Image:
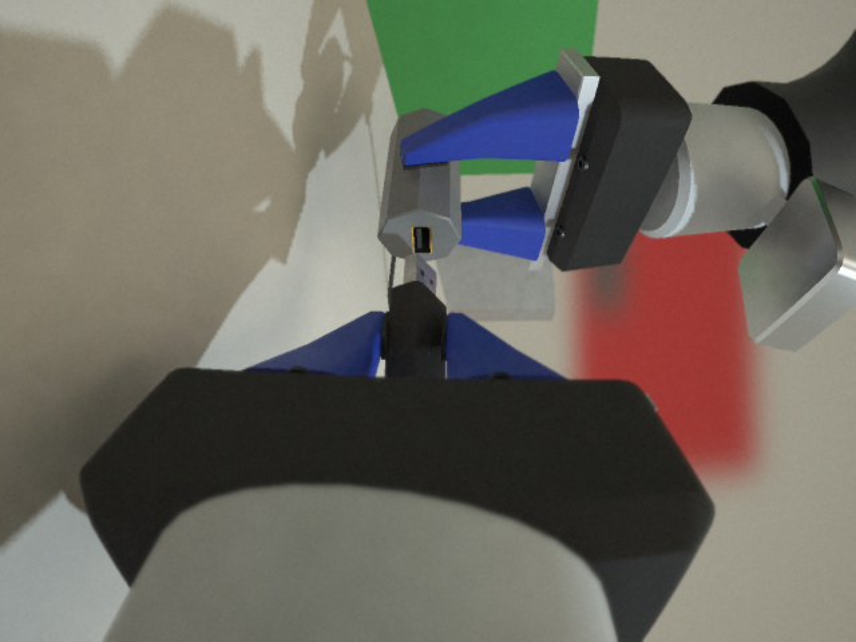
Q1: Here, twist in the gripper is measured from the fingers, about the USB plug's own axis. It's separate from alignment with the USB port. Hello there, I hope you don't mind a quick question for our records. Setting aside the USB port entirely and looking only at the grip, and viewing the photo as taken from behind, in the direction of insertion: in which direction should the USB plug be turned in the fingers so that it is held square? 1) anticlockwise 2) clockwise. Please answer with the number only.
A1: 2
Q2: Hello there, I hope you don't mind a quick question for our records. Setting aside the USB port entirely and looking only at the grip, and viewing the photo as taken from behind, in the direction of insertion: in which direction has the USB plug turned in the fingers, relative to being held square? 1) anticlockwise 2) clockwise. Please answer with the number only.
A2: 1
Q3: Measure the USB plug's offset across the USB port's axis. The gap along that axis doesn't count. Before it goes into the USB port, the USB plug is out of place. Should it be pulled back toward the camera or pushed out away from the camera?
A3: Pulled back
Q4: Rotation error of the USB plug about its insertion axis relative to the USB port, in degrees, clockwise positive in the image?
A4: -29
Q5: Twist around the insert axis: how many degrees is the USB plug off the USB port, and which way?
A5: 29°, counterclockwise
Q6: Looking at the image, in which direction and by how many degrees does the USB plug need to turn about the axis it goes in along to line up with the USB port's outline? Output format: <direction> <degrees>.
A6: clockwise 29
